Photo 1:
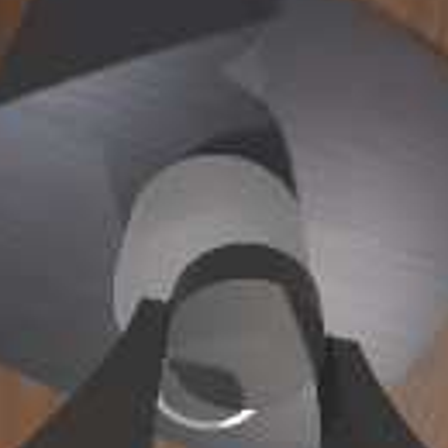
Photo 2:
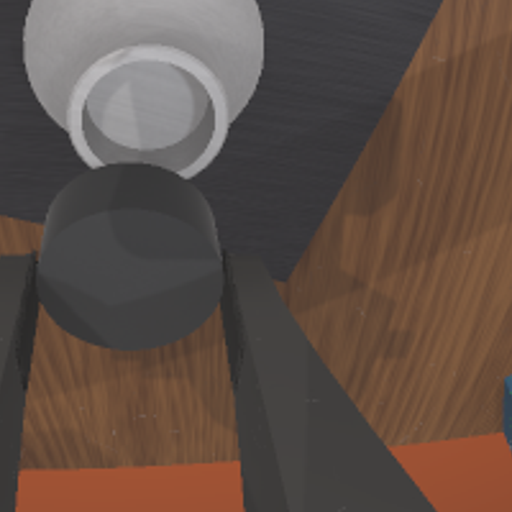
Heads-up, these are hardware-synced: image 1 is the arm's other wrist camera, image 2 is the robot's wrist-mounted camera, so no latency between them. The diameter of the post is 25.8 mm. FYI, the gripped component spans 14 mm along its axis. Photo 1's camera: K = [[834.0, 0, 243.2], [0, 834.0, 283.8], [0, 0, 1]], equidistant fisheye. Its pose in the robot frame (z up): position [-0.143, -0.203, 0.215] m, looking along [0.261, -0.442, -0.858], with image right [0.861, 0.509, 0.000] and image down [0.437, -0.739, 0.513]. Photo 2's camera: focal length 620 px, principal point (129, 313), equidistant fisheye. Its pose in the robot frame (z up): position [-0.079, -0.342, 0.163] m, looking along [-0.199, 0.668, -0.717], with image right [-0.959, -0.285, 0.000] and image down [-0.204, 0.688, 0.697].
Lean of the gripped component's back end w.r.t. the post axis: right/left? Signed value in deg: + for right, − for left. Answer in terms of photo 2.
0
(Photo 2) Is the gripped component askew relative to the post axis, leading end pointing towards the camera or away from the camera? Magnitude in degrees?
0°
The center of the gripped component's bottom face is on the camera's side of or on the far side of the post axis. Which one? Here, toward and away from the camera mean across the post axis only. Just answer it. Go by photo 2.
far side
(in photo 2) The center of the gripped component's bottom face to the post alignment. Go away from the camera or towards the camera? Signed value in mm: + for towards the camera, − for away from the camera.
+21.4
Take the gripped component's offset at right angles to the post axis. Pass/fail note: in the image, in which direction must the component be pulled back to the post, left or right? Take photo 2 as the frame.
Right
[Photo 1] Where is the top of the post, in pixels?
(207, 385)
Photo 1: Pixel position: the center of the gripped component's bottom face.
(245, 308)
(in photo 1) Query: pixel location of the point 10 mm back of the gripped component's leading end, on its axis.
(245, 337)
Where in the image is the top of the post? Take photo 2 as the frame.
(148, 122)
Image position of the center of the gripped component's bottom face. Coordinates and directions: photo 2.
(129, 235)
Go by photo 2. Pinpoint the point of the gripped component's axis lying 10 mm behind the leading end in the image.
(129, 271)
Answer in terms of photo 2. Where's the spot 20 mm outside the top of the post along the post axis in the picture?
(152, 190)
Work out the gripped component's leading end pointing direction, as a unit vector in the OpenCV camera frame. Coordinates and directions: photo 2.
[0.00, -0.70, 0.72]
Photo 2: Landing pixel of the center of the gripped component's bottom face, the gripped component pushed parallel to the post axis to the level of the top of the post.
(129, 231)
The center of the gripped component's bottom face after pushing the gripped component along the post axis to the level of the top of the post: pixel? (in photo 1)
(245, 305)
